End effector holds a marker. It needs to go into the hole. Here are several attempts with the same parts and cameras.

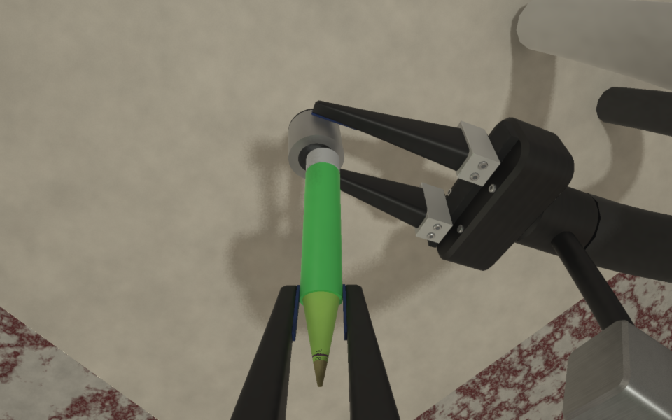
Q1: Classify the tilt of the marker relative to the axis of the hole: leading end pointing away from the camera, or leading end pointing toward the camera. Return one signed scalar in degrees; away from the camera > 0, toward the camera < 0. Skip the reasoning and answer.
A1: -7

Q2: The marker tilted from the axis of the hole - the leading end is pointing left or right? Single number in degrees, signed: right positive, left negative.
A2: +5

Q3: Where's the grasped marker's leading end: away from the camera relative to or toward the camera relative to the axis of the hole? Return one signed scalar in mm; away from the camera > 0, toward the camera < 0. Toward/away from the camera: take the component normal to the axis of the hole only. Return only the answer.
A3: -2.5

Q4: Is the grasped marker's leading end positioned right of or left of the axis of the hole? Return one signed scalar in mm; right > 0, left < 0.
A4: +3.4
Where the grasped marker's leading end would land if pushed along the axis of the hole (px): (322, 154)

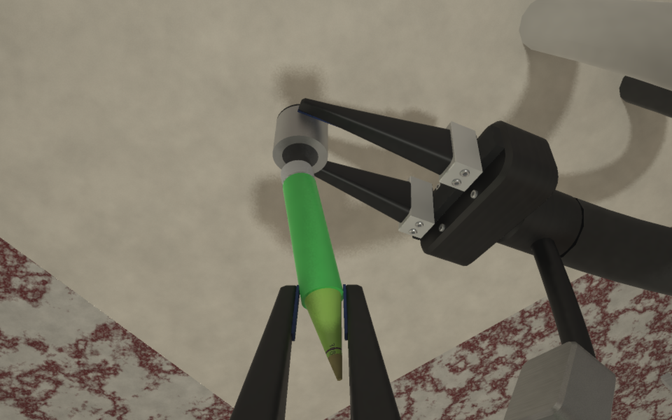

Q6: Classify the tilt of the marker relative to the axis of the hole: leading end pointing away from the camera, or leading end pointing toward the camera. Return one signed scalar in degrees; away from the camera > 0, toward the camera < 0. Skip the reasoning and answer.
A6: +7

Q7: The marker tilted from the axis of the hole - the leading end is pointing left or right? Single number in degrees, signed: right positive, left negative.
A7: -10

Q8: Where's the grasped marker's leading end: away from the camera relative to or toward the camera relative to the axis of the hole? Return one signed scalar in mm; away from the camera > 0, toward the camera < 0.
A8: +3.2

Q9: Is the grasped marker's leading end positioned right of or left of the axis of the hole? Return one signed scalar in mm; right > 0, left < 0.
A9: -1.4
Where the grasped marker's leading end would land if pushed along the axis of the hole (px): (297, 160)

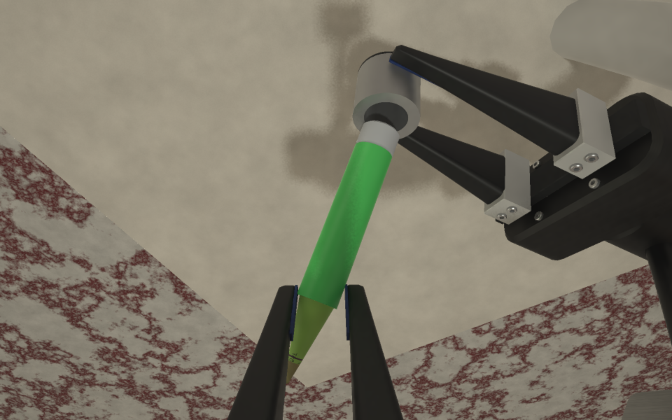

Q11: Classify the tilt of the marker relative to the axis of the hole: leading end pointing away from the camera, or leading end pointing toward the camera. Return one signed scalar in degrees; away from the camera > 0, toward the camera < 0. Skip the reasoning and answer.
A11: -15

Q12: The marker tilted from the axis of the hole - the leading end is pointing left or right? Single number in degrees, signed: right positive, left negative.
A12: +15

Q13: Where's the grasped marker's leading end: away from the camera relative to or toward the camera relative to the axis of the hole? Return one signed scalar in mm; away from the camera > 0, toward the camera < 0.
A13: +4.4

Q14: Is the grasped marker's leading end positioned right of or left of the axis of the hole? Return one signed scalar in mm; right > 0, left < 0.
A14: -1.5
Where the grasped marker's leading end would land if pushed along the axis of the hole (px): (382, 125)

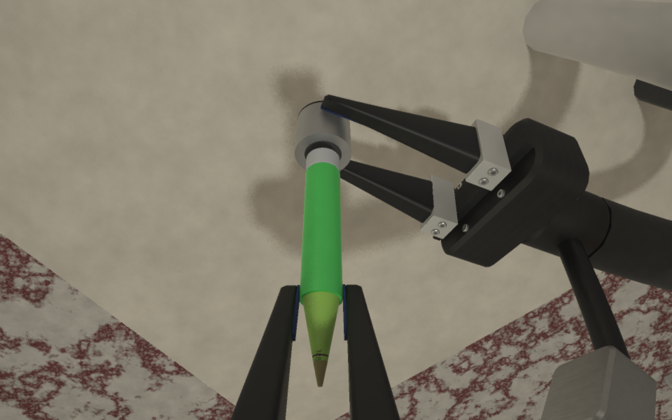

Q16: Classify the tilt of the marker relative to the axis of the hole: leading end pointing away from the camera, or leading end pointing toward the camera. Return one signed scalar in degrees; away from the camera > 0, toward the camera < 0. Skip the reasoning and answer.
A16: 0

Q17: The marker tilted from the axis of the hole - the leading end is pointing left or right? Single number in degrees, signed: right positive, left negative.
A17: 0

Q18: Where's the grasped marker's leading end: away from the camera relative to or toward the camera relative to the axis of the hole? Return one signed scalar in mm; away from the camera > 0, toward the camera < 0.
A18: 0.0

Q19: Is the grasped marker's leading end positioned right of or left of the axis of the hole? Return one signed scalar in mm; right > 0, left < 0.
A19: 0.0
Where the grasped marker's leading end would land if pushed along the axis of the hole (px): (323, 154)

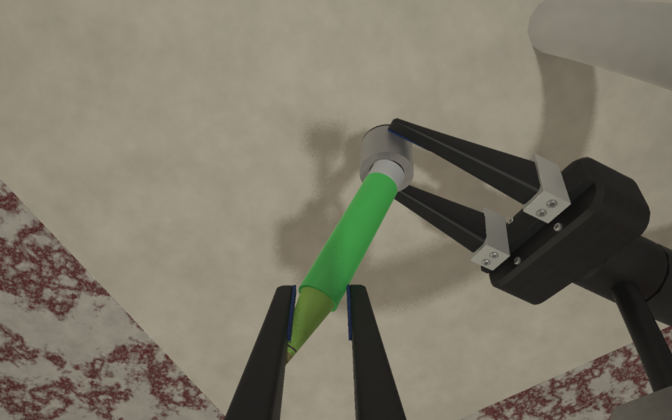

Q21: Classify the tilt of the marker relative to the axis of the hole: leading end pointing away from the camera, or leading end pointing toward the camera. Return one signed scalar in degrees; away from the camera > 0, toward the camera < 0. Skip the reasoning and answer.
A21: -3

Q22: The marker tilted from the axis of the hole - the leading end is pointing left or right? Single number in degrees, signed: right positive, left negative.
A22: +20

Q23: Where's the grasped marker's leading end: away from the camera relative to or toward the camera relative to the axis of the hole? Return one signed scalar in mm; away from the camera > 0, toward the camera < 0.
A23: -10.7

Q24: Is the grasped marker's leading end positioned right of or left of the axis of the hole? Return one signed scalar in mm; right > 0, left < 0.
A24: +1.4
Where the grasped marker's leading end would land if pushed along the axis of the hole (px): (389, 158)

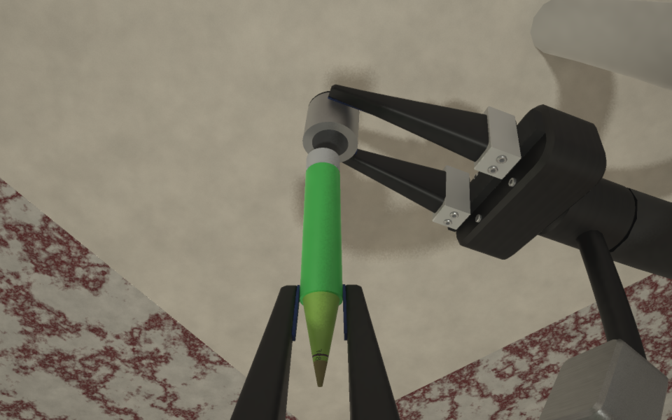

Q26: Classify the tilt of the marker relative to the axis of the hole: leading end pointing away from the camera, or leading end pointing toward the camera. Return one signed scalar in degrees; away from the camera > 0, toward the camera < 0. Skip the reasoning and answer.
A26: +1

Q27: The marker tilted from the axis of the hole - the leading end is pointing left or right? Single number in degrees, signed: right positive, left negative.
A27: -4

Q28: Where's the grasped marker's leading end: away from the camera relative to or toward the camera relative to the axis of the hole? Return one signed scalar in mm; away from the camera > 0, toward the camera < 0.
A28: +0.7

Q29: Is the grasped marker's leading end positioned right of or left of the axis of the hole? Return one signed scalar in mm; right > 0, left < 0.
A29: -2.9
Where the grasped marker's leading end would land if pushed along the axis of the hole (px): (324, 143)

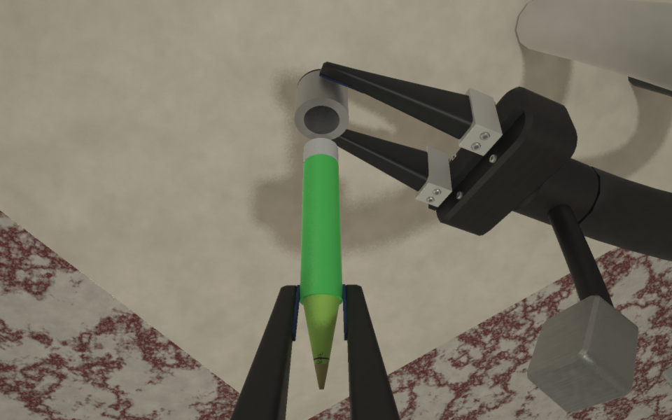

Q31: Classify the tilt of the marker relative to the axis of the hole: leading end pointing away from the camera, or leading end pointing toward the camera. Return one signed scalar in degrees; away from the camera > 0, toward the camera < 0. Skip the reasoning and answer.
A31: -6

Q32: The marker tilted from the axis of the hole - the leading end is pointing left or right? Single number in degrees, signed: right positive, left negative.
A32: -1

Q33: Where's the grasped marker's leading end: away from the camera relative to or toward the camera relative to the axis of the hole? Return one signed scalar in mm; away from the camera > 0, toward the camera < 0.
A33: -2.3

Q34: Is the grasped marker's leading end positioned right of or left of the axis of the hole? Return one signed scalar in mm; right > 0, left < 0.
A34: -0.2
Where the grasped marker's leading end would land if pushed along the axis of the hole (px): (321, 117)

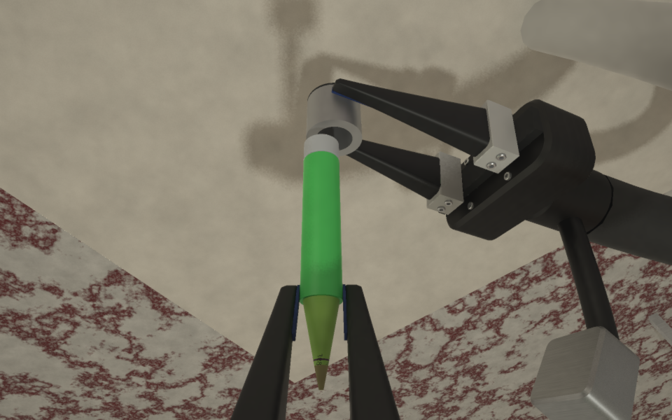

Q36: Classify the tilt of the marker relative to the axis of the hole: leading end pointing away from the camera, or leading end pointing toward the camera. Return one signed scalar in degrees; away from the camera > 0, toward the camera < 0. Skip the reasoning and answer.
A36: 0

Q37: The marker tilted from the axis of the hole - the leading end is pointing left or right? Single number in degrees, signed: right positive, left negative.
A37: 0

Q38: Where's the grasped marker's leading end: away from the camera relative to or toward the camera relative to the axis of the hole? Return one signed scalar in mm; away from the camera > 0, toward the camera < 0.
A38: -9.2

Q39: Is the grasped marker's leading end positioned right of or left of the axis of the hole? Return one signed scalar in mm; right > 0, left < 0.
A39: -6.6
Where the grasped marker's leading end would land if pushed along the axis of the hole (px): (321, 127)
